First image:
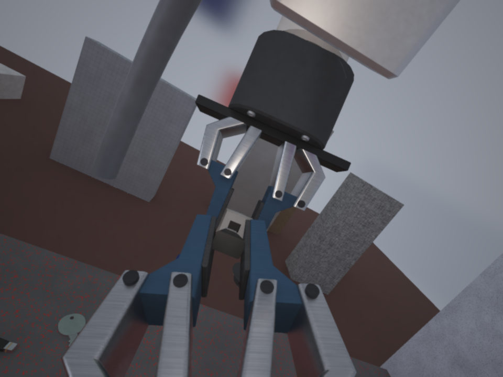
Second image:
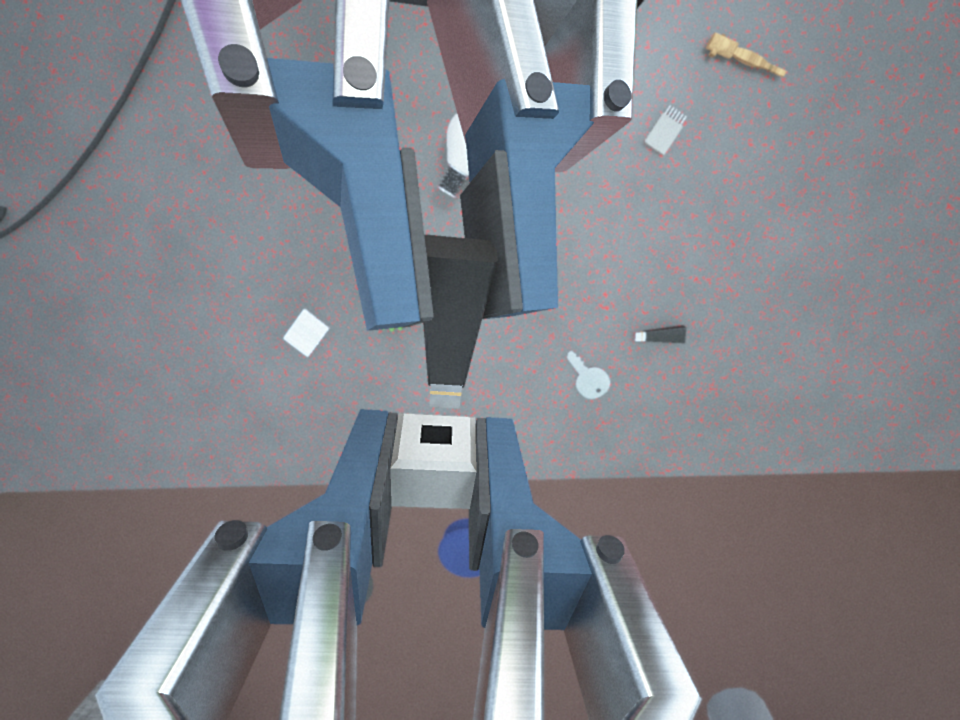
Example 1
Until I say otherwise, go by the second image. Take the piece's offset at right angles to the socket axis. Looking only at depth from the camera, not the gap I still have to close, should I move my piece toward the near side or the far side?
Toward the near side.

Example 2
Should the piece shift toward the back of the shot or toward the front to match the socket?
Toward the front

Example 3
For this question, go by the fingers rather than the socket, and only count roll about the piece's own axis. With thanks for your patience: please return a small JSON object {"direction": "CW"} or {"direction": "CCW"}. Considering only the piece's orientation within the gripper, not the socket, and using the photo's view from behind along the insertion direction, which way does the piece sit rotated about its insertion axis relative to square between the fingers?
{"direction": "CW"}

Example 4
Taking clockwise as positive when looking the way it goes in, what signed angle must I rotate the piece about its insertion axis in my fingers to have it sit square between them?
-16.8°

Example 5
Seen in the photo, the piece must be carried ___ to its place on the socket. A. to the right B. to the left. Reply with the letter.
B

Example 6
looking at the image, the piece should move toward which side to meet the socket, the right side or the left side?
the left side

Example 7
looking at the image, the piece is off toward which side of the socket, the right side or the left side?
the right side
